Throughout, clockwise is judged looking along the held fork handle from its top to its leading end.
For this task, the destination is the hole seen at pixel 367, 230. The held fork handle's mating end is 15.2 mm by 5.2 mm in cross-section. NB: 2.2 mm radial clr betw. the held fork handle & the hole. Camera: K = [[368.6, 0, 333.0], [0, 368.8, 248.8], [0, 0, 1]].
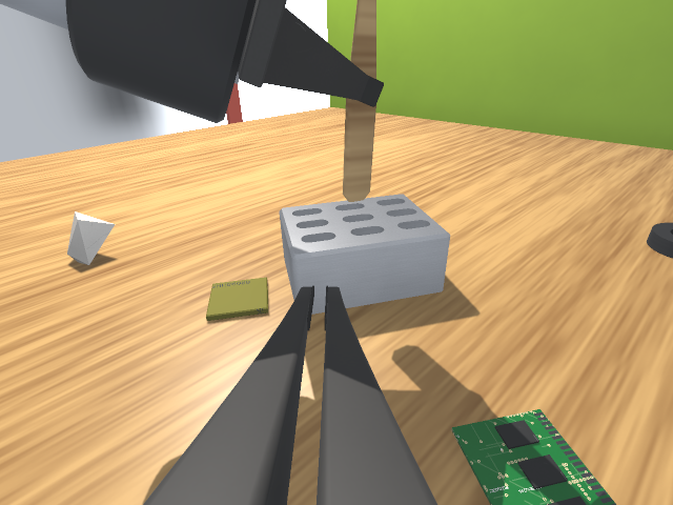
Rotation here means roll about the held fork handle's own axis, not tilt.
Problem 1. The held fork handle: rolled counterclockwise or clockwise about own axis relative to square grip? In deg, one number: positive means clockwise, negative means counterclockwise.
-13
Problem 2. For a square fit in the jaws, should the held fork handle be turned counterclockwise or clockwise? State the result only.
clockwise
